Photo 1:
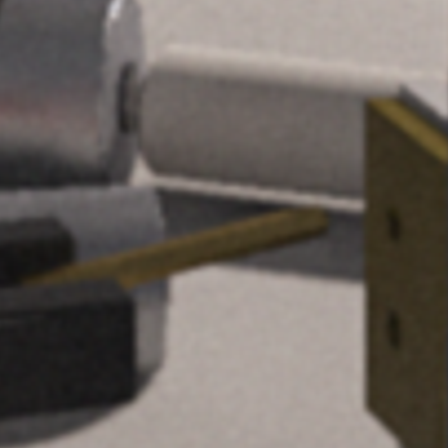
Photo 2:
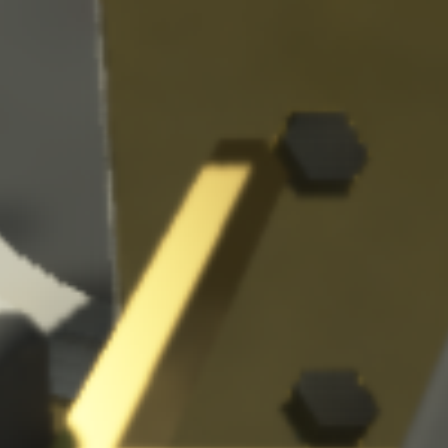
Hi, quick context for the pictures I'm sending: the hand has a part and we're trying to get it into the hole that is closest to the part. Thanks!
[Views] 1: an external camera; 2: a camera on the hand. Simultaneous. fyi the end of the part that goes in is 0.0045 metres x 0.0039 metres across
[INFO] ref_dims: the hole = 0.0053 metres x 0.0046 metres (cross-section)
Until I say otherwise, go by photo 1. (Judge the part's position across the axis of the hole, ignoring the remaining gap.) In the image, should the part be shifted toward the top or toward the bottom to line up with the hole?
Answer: Toward the bottom

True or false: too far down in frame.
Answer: False

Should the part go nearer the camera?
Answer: Yes

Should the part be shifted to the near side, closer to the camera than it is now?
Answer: Yes

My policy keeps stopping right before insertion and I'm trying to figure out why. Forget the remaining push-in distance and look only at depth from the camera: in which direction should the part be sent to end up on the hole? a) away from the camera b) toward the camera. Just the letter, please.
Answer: b

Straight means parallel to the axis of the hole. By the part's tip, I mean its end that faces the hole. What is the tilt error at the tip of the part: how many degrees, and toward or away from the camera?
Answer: 2.6° toward the camera

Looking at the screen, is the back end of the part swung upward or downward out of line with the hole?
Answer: downward
